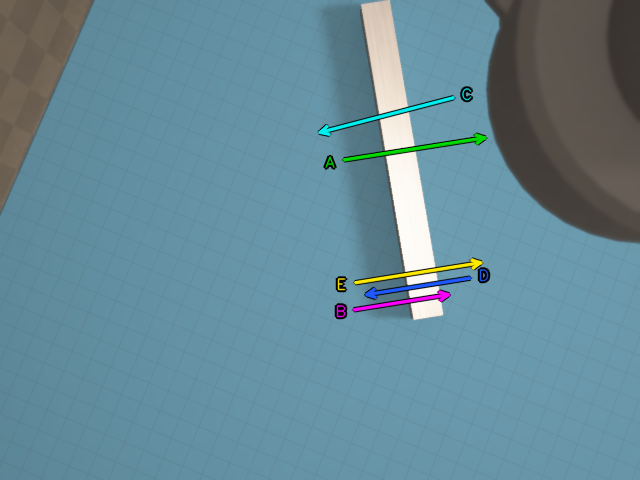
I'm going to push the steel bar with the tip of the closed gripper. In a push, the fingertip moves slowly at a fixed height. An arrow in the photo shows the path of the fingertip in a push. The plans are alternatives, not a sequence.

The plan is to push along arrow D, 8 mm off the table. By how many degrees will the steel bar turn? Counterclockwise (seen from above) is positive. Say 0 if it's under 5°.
-23

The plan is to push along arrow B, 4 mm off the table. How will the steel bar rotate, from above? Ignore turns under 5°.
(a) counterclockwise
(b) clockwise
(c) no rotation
a

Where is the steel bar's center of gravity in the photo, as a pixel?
[400, 159]

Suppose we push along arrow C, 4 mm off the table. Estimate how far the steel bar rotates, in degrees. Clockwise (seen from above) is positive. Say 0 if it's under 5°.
-35

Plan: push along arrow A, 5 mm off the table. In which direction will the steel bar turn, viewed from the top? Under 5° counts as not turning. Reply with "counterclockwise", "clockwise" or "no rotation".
clockwise
